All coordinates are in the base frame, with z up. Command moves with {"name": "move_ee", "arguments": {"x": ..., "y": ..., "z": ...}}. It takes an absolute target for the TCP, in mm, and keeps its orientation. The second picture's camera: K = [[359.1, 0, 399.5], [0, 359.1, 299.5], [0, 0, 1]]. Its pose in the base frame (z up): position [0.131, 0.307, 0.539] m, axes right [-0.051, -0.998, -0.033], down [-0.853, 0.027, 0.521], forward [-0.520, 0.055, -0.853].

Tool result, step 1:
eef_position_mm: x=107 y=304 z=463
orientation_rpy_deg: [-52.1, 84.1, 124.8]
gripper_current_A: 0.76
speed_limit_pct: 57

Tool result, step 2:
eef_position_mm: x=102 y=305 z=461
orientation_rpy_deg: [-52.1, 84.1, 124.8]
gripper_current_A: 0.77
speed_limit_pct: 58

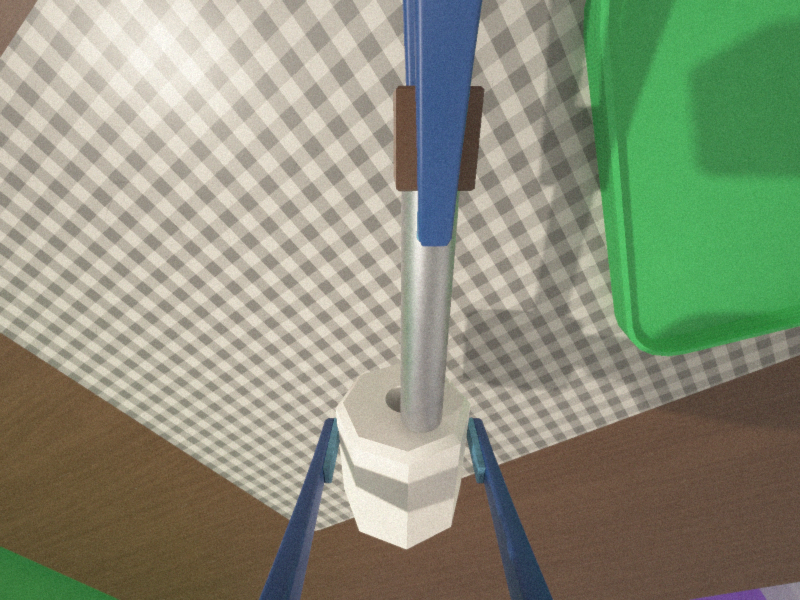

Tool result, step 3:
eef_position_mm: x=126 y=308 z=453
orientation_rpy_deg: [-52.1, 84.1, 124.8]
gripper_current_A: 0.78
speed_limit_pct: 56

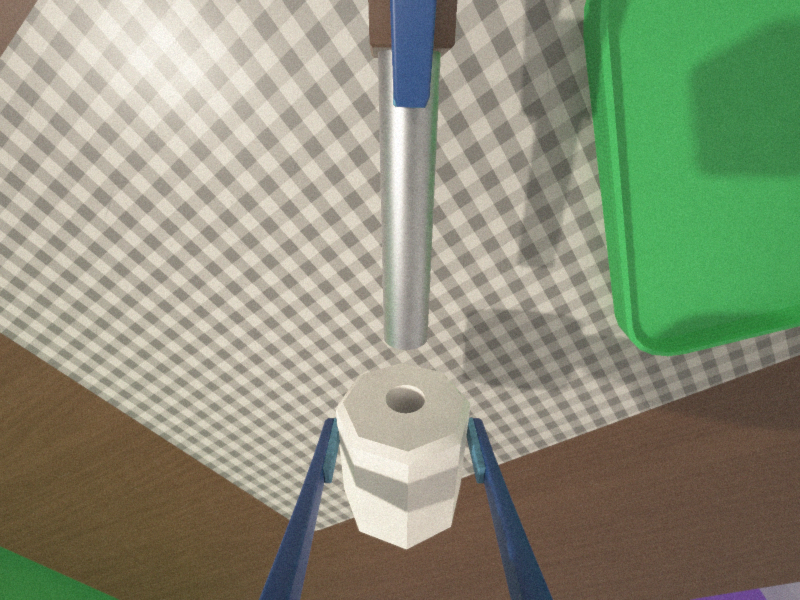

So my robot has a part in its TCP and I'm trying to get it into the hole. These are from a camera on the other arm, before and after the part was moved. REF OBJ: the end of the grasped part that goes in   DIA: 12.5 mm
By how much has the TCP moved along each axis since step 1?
x=19 y=4 z=-10
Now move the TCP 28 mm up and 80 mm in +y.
{"name": "move_ee", "arguments": {"x": 126, "y": 388, "z": 481}}
